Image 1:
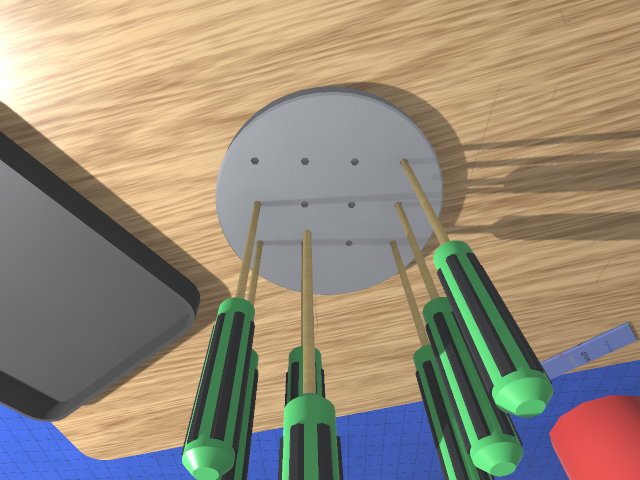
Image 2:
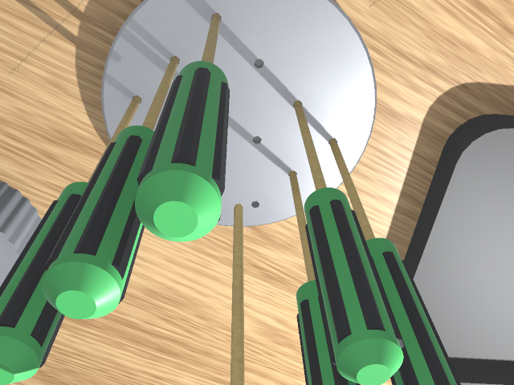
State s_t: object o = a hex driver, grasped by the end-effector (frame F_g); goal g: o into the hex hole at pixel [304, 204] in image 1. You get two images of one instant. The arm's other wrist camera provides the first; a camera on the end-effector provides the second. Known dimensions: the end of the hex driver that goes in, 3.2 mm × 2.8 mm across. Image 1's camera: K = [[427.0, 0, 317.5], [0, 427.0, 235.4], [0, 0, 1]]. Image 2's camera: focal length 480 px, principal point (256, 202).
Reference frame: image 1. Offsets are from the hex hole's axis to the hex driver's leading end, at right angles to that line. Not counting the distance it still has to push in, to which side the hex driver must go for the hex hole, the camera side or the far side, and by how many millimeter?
To the far side, 10.0 mm.
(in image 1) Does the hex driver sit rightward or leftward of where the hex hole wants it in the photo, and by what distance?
Rightward, 0.9 mm
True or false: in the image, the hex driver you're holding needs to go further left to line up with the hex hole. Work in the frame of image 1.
True
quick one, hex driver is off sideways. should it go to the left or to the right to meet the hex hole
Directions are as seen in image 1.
to the left
